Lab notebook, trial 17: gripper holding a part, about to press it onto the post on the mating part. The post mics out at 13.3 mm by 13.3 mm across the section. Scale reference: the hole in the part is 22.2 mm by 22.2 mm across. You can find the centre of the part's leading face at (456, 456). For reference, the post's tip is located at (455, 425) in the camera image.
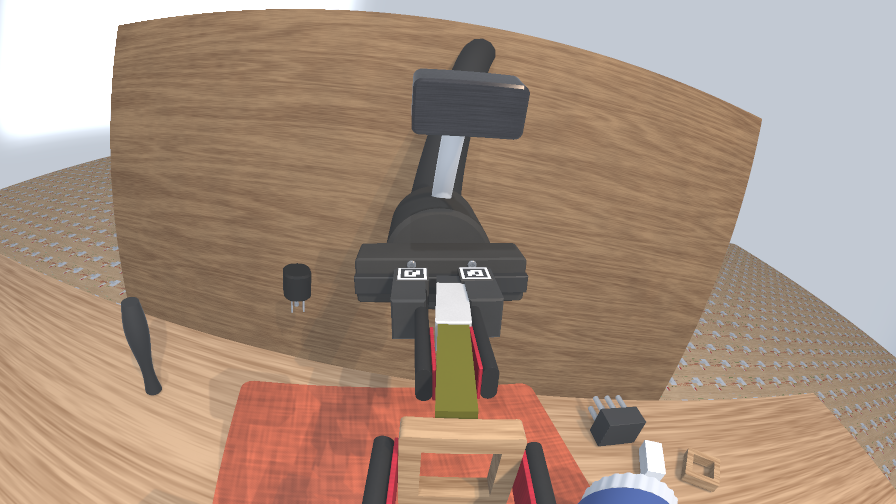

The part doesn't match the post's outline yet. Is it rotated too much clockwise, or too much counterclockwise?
It's rotated too much clockwise.
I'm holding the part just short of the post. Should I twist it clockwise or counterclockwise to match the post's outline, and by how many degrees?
Counterclockwise, 3 degrees.
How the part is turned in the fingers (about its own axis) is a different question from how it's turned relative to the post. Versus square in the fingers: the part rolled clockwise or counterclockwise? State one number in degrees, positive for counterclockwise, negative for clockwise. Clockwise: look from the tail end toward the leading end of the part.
0
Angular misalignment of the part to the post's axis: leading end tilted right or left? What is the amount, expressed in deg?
Left, 1°
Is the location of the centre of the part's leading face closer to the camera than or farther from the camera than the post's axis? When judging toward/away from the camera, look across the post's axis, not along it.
Farther
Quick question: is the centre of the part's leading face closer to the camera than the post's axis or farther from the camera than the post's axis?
Farther
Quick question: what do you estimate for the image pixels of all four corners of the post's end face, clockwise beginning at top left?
(435, 411), (478, 411), (475, 439), (434, 439)
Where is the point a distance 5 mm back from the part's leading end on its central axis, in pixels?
(457, 468)
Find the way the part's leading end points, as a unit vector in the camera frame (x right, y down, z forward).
[-0.02, -0.33, 0.94]
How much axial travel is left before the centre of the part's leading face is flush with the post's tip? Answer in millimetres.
9.2 mm
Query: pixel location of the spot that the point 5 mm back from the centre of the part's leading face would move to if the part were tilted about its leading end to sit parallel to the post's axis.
(457, 468)
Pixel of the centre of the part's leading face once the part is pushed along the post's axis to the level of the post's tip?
(455, 435)
